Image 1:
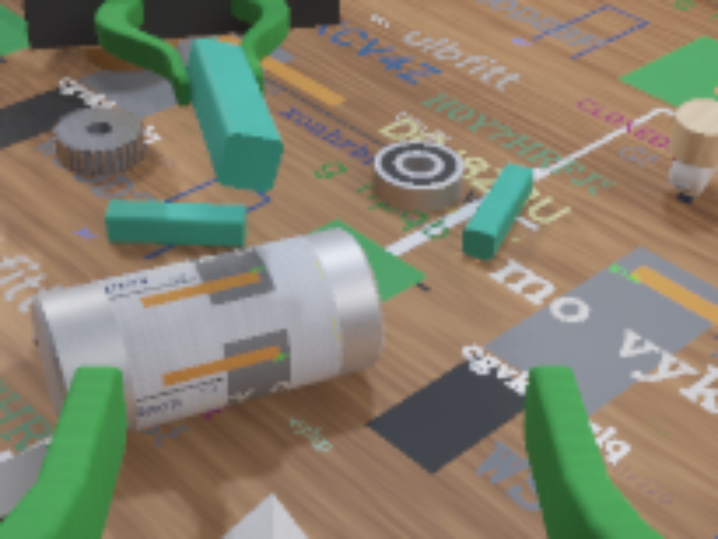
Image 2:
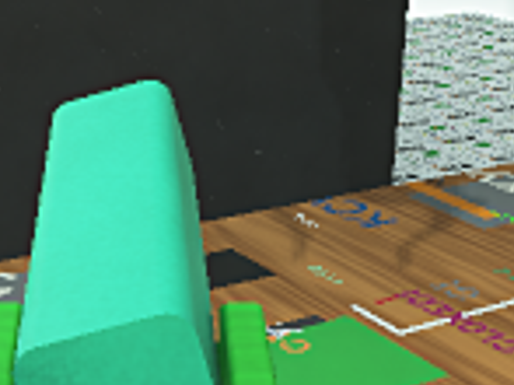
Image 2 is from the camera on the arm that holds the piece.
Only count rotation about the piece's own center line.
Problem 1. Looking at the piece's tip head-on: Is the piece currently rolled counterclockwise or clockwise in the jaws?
Clockwise
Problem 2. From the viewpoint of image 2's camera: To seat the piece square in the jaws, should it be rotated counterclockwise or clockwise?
Clockwise
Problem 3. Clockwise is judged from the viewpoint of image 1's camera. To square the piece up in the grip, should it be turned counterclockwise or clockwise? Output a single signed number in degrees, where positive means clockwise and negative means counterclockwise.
-17
